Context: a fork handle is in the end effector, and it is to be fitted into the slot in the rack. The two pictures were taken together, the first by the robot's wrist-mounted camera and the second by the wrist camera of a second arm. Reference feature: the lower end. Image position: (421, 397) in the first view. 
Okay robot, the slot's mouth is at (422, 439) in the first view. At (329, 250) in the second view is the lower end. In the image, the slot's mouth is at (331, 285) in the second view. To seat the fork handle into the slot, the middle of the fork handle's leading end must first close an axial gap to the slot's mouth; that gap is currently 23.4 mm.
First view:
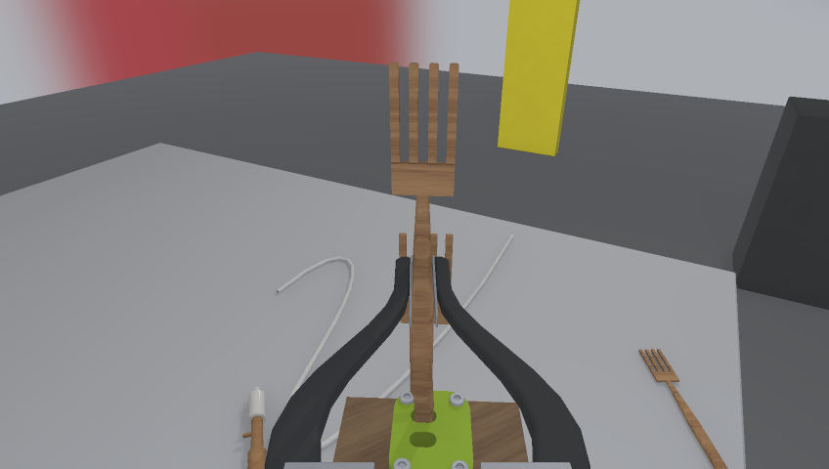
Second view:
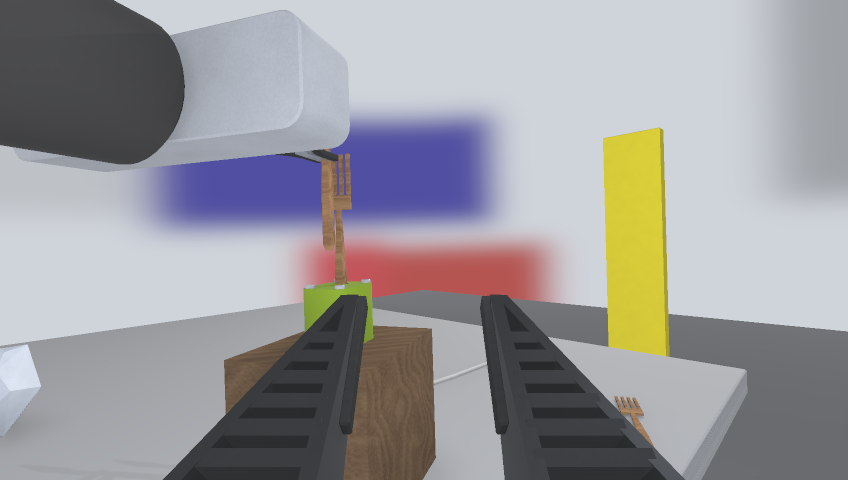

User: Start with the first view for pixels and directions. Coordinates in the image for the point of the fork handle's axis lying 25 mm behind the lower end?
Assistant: (421, 348)
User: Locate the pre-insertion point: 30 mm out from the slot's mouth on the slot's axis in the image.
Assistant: (423, 385)
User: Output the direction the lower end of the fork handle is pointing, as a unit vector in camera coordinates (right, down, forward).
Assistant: [0.00, 0.87, 0.49]
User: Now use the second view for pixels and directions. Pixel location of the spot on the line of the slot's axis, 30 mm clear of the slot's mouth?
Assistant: (330, 240)
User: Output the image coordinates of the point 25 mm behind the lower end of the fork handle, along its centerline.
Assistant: (328, 212)
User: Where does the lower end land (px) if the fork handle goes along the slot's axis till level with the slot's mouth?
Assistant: (330, 285)
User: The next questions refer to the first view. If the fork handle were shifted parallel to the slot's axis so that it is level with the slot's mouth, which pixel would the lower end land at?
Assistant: (420, 439)
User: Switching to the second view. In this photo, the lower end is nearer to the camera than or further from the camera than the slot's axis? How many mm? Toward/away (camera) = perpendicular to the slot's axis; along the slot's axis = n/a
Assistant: 0.5 mm further
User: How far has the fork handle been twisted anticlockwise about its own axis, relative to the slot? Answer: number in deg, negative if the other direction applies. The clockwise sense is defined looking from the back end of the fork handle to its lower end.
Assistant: -2
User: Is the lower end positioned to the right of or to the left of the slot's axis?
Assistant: left
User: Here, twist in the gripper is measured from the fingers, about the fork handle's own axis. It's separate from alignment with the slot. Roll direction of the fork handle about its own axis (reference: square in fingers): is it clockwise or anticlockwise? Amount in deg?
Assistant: 4 degrees clockwise
